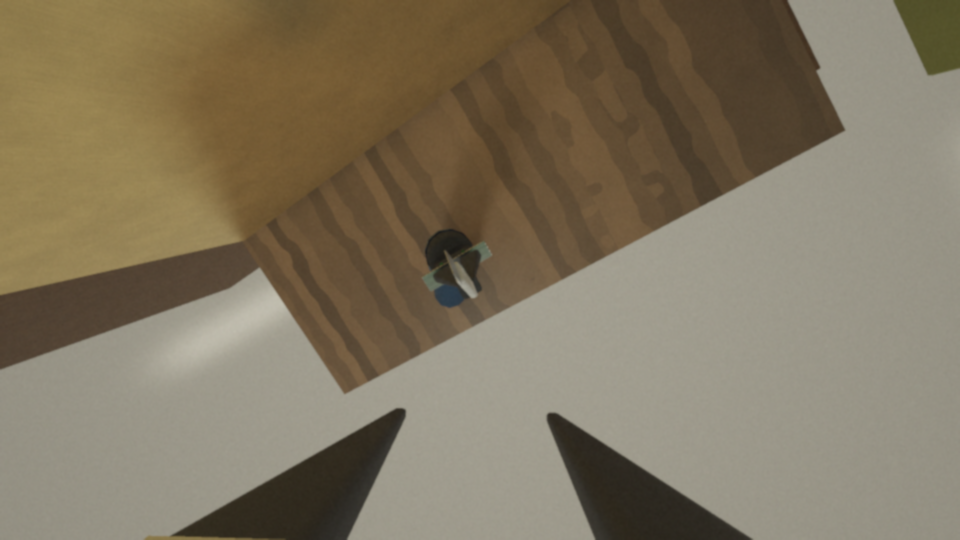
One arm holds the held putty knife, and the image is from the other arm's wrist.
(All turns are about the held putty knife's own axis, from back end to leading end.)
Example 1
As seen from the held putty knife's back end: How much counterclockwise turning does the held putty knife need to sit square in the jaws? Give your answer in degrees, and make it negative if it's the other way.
-9
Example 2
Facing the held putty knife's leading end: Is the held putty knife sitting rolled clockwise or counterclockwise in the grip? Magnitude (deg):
clockwise, 9°
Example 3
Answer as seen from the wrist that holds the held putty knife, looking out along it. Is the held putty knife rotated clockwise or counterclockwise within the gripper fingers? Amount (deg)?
counterclockwise, 9°
